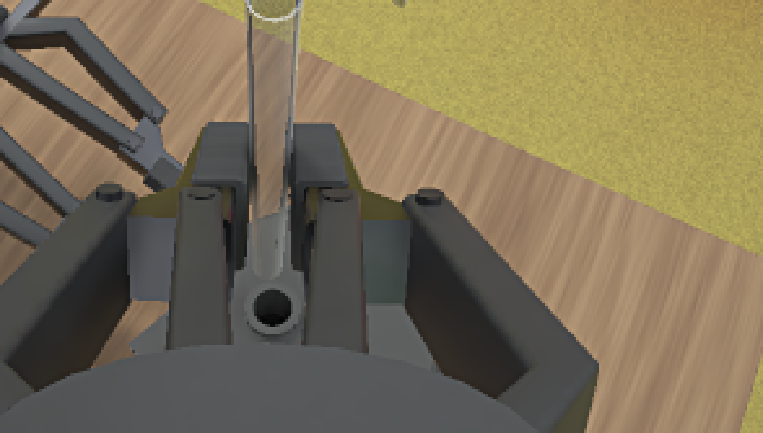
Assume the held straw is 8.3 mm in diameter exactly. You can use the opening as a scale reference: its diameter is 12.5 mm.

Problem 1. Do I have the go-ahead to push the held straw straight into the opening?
No. Tilt the held straw's tail end 2.2° further from the camera, pivoting on its tip. Shift the held straw 2 mm to the right and 4 mm nearer to the camera. Then guide it straight in.
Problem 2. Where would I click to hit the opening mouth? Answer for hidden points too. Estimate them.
(272, 307)
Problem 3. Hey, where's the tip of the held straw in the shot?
(267, 266)
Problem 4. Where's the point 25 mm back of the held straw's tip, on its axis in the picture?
(268, 239)
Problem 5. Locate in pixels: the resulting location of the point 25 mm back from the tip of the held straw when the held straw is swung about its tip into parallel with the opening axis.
(268, 236)
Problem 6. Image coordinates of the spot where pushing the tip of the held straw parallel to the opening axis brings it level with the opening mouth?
(267, 295)
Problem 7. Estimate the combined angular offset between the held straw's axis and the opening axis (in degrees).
2.2
